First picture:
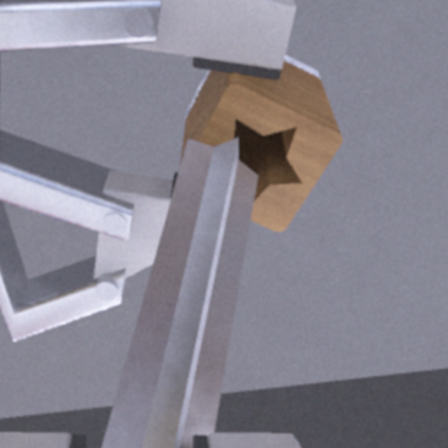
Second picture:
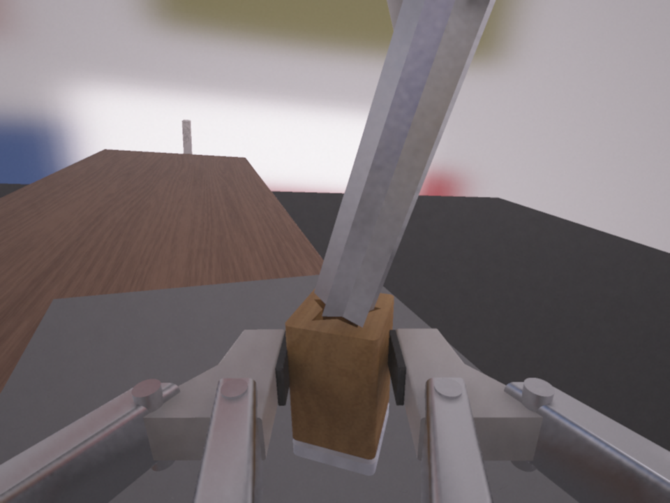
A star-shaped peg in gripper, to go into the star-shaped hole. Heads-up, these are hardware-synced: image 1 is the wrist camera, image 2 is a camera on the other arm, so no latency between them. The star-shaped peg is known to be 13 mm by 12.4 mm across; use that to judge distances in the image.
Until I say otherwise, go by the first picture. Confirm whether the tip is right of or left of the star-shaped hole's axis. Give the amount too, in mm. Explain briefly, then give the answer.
Tip at x=216, y=165, star-shaped hole at x=257, y=162
Gap along the axis ≈ 4.3 mm
Pushed straight in, it lands at x=217, y=155
Its miss has a component of 40.4 px left
Scale that way ≈ 6.06 px/mm
Offset = 40.4 / 6.06 = 6.7 mm
Answer: 6.7 mm left
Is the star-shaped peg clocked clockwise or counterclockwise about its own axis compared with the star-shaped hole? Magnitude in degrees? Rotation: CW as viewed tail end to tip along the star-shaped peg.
15° counterclockwise
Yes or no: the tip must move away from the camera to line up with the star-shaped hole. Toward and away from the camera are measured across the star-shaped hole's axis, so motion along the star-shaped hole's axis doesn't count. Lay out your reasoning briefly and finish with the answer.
The first picture: tip at x=216, y=165, star-shaped hole at x=257, y=162
The second picture: tip at x=343, y=306, star-shaped hole at x=343, y=308
Let g be the gap along the axis, d the offset away from the first picture's camera, and s the offset to the right in the first picture
s ≈ -6.7 mm
In the first picture it looks -0.2 mm out along the axis: 0.39 g + 0.92 d + 0.06 s = -0.2
In the second picture it looks 0.5 mm out along the axis: 0.88 g + 0.12 d + 0.46 s = 0.5
Solving: g = 4.3 mm, d = -1.6 mm
Answer: Yes
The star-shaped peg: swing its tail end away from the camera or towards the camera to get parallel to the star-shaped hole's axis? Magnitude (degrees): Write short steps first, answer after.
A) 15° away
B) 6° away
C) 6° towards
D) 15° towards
Tip at x=216, y=165
30 mm back along its center line: x=185, y=304
If it were straight, that would be at x=215, y=258
The difference has a component of 50.0 px away from the camera
At about 6.39 px/mm, that's 50.0 / 6.39 = 7.8 mm
Its tail end leans asin(7.8 / 30) = 15° that way, so its tip points towards the camera
Answer: D
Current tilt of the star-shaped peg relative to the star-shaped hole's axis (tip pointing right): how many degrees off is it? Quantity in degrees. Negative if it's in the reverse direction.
9
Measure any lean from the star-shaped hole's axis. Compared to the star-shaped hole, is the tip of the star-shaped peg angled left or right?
Right.
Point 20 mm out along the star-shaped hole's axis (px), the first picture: x=263, y=216
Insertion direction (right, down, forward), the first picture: [0.11, -0.55, 0.83]
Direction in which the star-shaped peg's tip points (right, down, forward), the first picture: [0.22, -0.75, 0.63]
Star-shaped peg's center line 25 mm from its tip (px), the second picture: x=384, y=190
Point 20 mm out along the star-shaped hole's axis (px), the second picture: x=343, y=222
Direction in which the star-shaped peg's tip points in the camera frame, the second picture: [-0.27, 0.87, 0.40]
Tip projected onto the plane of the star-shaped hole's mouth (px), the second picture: x=343, y=324
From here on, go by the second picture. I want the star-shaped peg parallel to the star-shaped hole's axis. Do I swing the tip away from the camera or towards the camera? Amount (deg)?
5° towards
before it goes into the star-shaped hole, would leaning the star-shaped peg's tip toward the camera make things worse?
no
